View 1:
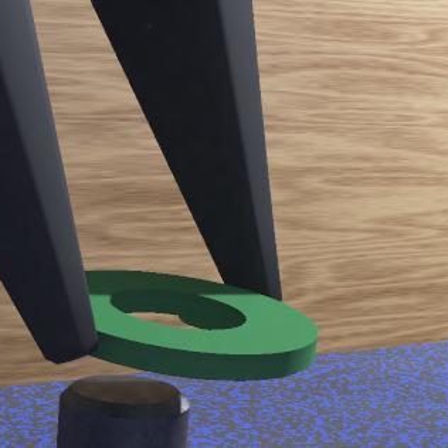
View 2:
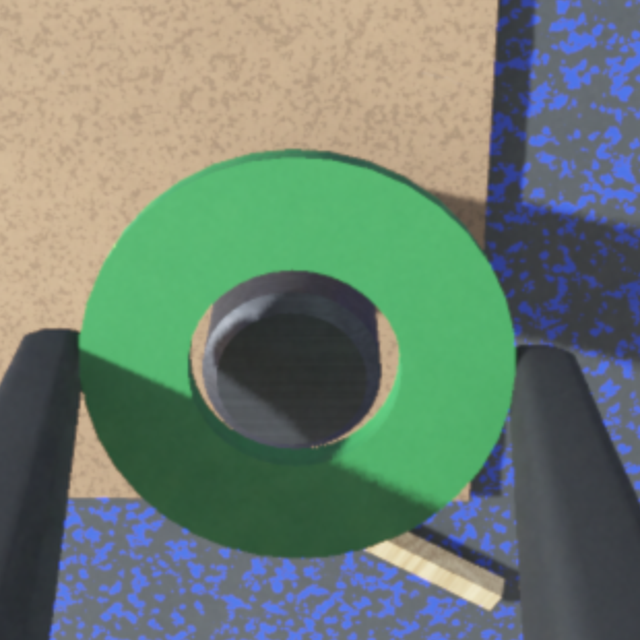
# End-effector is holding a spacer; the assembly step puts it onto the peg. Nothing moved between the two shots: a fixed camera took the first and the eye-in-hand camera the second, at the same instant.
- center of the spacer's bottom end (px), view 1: (173, 333)
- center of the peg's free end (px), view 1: (125, 388)
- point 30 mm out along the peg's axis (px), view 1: (135, 222)
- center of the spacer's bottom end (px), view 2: (294, 355)
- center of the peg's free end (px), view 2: (291, 380)
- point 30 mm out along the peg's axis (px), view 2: (285, 517)
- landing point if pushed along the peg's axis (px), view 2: (295, 311)
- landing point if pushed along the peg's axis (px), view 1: (169, 401)
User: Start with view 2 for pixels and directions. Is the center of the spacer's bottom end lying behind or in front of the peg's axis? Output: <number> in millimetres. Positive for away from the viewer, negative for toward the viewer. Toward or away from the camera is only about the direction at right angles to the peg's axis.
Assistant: -10.0
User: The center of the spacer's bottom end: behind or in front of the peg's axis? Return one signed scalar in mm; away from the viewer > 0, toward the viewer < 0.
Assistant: -10.0
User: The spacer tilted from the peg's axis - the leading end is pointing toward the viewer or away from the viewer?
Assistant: away
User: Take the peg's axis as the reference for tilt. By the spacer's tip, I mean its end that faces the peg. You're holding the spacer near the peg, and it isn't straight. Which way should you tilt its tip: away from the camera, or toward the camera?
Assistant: toward
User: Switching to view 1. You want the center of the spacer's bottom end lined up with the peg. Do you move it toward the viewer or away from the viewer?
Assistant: away
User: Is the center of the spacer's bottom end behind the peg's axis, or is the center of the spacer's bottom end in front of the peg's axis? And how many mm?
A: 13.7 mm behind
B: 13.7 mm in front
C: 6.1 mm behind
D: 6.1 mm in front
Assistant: D
